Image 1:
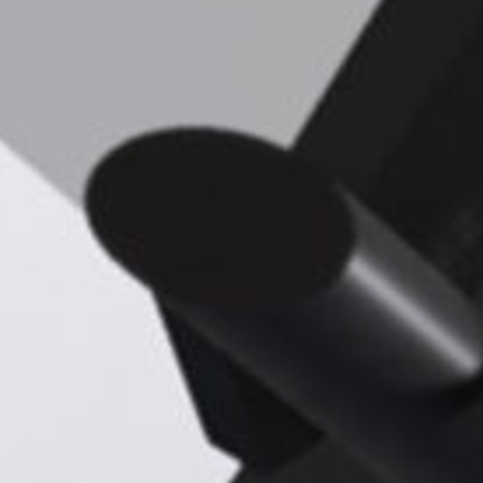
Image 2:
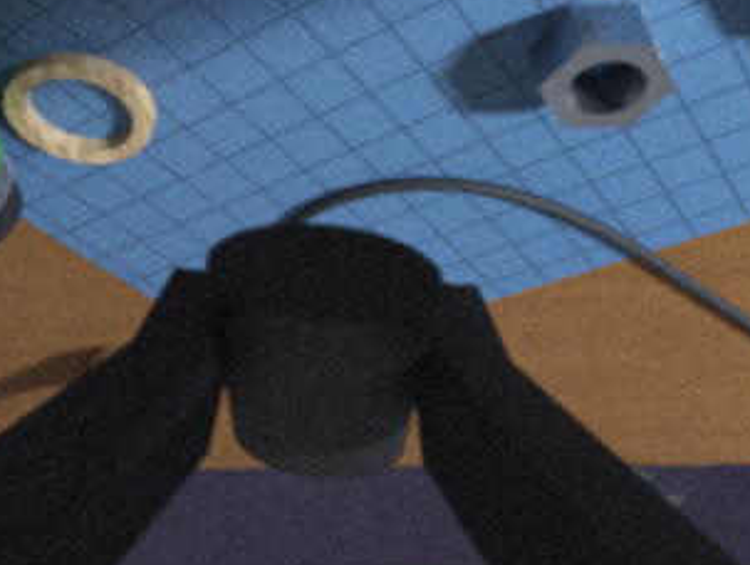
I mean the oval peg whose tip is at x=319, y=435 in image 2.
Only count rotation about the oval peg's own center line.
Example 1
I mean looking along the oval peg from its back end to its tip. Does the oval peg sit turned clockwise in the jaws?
Yes

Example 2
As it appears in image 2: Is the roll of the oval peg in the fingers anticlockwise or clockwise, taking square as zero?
Clockwise

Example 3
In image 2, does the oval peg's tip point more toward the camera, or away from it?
Away

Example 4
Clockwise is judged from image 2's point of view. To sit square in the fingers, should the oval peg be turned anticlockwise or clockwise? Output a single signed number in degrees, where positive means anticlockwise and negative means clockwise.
+3.5
